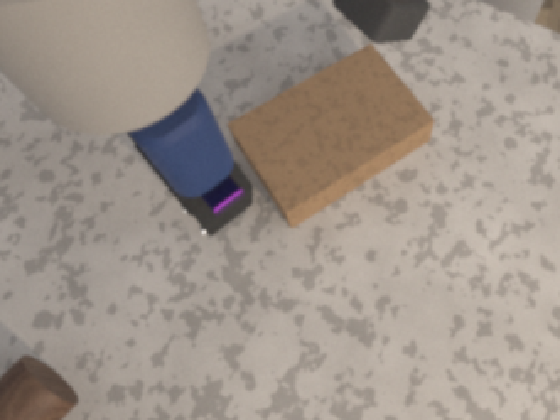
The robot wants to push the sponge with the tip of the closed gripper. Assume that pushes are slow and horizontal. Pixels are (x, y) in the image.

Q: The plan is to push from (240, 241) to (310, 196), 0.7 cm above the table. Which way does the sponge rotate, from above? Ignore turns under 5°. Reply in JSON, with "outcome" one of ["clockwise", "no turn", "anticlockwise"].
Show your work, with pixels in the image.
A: In the image, it goes mostly right.
The center of mass is at (332, 132). Projected to the push's height, it's at (333, 137).
The push's line passes below the center of mass.
Pushing right, below the center of mass, turns it counterclockwise.
Answer: {"outcome": "anticlockwise"}
